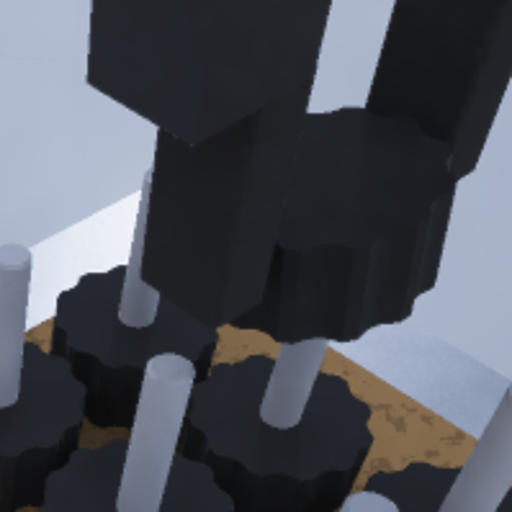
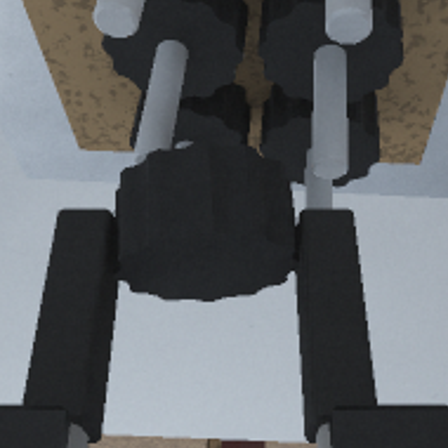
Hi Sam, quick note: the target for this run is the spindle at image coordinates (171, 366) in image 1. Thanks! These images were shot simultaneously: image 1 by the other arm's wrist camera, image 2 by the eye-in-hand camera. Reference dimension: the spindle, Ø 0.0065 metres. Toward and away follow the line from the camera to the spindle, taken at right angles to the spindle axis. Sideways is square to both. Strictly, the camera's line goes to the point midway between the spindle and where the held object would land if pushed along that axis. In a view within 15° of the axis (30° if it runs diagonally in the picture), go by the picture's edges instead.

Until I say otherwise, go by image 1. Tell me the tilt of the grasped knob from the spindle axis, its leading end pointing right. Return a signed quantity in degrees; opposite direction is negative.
10.0
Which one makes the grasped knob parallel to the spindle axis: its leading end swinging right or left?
left
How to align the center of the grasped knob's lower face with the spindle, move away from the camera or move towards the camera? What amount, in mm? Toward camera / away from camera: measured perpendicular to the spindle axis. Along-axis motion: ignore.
towards, 17 mm
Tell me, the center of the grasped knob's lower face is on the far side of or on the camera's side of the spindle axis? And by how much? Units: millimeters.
far side, 17 mm
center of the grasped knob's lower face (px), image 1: (314, 269)
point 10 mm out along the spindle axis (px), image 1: (185, 309)
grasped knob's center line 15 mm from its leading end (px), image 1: (324, 175)
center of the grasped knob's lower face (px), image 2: (203, 189)
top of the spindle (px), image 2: (329, 170)
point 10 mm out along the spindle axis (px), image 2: (329, 217)
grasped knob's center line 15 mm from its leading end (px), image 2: (208, 270)
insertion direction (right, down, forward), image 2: [0.09, -0.82, 0.57]
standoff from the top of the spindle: 8 mm
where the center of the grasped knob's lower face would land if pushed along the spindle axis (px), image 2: (208, 153)
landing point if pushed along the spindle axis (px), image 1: (298, 314)
